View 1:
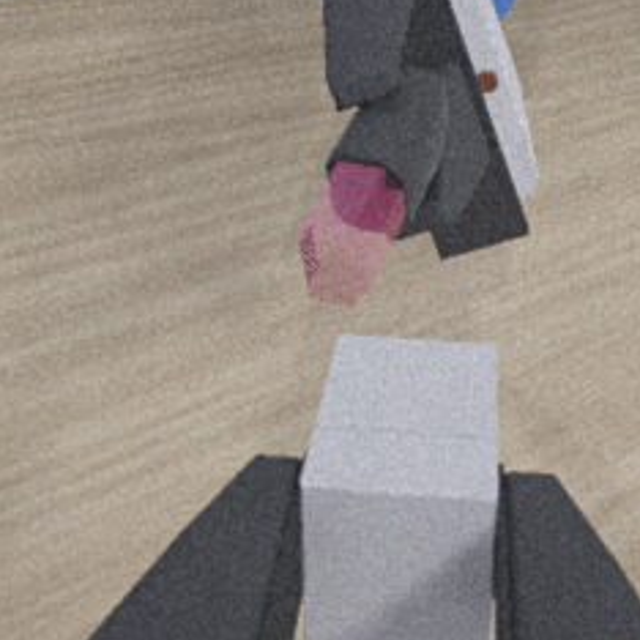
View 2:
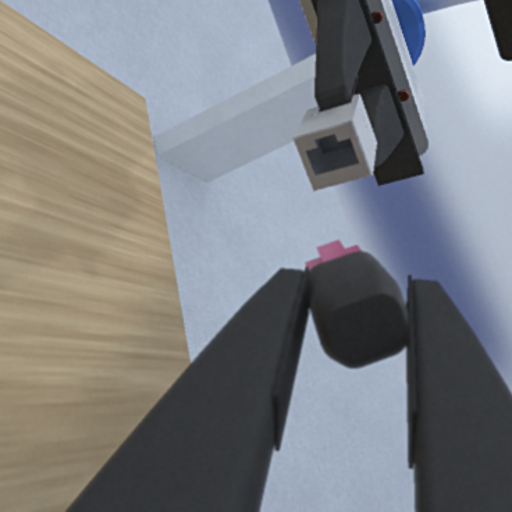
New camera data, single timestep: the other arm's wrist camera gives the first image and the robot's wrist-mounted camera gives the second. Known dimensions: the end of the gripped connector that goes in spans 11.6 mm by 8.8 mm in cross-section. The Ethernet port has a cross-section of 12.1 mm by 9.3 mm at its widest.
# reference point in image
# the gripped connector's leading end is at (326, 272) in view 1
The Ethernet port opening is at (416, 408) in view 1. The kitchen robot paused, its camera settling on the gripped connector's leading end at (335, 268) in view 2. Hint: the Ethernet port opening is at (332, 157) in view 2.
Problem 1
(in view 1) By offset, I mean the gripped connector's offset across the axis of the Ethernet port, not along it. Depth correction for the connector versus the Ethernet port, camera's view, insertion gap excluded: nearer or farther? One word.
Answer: nearer
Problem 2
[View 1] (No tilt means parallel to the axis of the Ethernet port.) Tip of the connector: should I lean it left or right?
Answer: Right.
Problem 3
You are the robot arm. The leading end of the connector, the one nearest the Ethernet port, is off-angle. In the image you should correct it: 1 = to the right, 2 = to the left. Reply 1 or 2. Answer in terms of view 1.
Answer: 1
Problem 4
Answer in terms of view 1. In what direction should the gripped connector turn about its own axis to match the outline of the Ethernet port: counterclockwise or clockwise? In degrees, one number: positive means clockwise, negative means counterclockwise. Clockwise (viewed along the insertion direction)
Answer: -2
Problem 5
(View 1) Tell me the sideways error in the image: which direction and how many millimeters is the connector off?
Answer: Left, 13.1 mm
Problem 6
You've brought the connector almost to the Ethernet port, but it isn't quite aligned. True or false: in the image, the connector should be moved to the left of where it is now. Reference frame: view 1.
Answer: False
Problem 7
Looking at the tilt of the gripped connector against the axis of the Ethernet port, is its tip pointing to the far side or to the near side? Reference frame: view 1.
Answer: Far side
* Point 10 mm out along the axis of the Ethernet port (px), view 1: (421, 356)
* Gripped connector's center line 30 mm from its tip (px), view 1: (401, 130)
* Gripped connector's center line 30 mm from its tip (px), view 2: (359, 313)
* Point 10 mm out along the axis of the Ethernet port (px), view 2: (327, 173)
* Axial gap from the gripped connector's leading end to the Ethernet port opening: 29.6 mm
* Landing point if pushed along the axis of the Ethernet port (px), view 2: (348, 203)
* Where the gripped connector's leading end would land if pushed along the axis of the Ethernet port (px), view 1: (286, 401)
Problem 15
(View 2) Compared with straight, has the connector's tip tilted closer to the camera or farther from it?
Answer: Farther from the camera.
